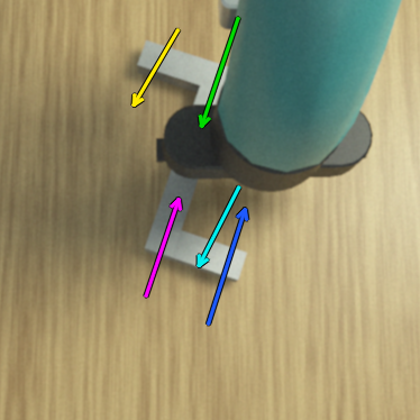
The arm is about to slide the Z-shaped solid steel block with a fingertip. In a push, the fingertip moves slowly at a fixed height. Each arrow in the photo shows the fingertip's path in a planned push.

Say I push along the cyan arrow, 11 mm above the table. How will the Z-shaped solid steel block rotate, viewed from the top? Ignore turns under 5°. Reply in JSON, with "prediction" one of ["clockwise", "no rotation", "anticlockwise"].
{"prediction": "clockwise"}
